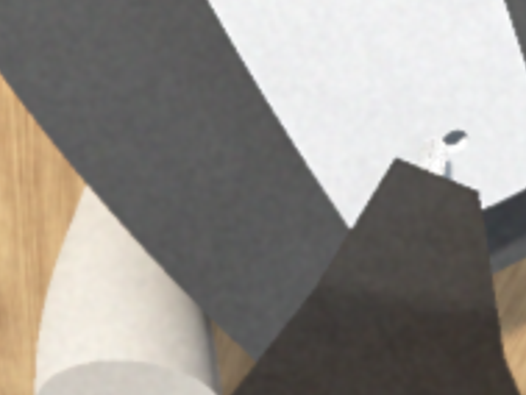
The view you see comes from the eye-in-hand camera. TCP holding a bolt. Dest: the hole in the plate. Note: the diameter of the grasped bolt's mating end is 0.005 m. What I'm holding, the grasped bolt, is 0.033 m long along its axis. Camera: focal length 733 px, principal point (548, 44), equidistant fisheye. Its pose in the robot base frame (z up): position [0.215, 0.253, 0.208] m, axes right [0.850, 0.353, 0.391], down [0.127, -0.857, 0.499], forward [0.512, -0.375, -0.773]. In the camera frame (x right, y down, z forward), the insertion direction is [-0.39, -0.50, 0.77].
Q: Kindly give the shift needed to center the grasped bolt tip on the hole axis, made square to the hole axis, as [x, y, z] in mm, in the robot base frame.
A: [5.0, -0.3, 0.0]

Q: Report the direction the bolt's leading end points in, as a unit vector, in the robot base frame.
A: [0.42, -0.01, -0.91]

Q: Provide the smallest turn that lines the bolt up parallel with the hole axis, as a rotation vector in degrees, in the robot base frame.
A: [0, 25, 0]

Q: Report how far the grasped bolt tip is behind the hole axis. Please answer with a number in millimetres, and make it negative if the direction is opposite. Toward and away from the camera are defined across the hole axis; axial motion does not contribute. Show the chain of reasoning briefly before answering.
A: Leading end at (434, 149), hole at (454, 141)
Gap along the axis ≈ 3.2 mm
Pushed straight in, it lands at (429, 138)
Its miss has a component of 13.4 px toward the viewer
Scale that way ≈ 4.17 px/mm
Offset = 13.4 / 4.17 = 3.2 mm
=> -3.2

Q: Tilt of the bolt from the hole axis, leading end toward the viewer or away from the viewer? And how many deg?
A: Can't tell exactly from this view: probably between 8 degrees toward and 21 degrees away. A closer look or another angle would help.

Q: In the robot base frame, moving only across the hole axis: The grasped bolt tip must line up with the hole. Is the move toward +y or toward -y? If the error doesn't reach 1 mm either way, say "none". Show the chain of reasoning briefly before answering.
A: Move to the right ≈ 3.9 mm, along [0.80, 0.60, 0.00]
Move away from the viewer ≈ 3.2 mm, along [0.60, -0.80, 0.00]
y: 3.9 × 0.6 + 3.2 × -0.8 = -0.2 mm
=> none
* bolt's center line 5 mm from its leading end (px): (430, 164)
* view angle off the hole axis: 42 degrees
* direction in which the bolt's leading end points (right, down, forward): [0.00, -0.39, 0.92]
